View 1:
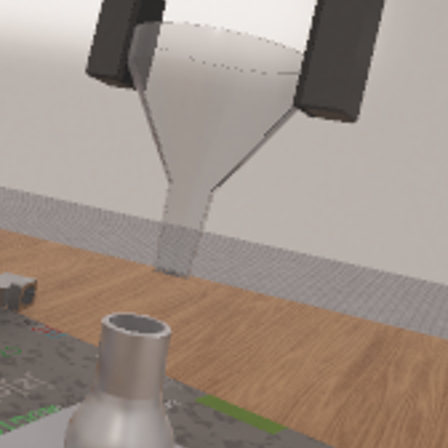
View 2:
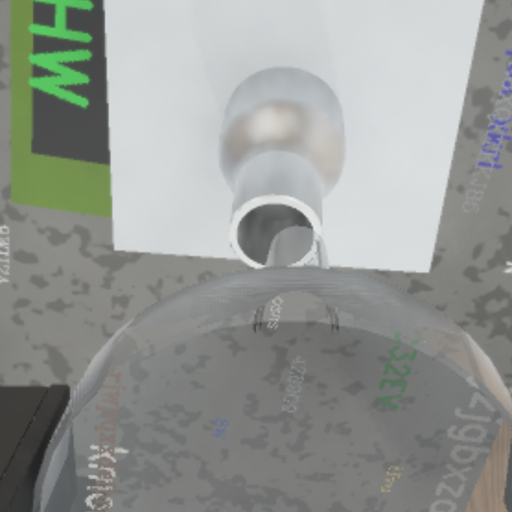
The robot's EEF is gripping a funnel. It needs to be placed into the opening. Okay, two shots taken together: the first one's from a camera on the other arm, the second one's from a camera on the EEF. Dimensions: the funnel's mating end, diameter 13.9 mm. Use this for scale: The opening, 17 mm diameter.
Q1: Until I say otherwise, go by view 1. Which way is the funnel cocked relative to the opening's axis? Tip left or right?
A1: left
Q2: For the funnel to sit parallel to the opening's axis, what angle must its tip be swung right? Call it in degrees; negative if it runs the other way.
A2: 5
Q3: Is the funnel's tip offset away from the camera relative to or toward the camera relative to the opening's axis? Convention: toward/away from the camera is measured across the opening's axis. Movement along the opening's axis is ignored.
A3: away
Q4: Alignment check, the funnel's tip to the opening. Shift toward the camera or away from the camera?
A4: toward
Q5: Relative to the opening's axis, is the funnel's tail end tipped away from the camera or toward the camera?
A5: away
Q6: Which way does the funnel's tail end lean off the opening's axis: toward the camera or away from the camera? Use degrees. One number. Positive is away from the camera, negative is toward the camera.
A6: 9
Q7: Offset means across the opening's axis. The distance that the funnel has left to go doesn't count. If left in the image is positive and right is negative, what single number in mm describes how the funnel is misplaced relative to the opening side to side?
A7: -7.9 mm
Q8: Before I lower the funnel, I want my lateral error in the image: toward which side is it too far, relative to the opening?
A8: The right.
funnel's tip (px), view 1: [171, 274]
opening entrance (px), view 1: [137, 323]
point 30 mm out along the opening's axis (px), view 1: [151, 225]
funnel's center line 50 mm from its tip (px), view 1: [208, 112]
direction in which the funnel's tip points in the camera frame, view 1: [-0.23, 0.97, -0.03]
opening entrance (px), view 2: [275, 235]
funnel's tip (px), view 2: [298, 252]
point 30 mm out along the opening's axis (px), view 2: [267, 331]
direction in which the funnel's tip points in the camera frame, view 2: [-0.01, -0.30, 0.96]
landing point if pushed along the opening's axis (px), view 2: [299, 208]
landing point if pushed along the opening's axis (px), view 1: [163, 323]
